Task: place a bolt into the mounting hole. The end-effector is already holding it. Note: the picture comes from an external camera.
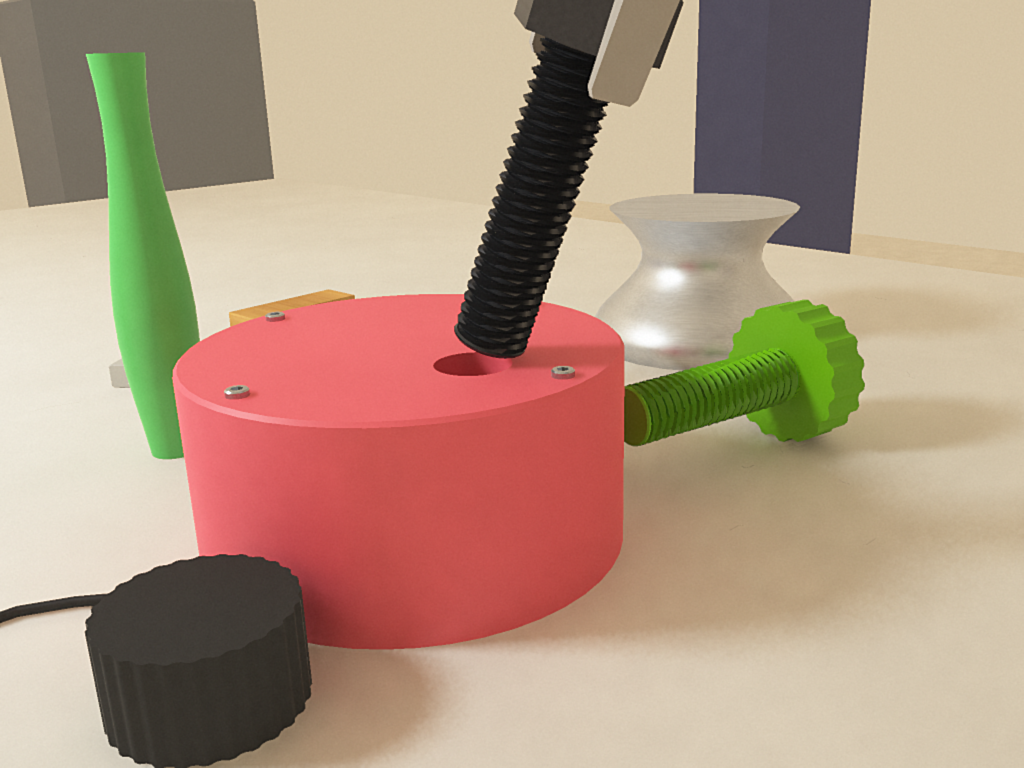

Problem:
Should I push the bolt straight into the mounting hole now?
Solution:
Not yet. Swing the bolt's tail end 18° left and 10° away from the camera, pivoting on its bottom. Shift the bolt 4.5 mm left and 3.8 mm towards the camera. Then guide it straight in.
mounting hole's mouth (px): (472, 363)
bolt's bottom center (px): (489, 340)
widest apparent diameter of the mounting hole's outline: 79 px
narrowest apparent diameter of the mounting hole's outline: 24 px
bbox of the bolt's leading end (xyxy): [455, 323, 522, 358]
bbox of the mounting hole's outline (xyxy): [433, 352, 512, 376]
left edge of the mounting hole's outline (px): (433, 365)
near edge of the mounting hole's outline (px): (473, 376)
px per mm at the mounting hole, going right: 3.9
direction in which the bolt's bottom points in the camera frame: [-0.29, 0.84, 0.45]
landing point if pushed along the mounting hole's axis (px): (490, 358)
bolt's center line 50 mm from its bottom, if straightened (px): (481, 141)
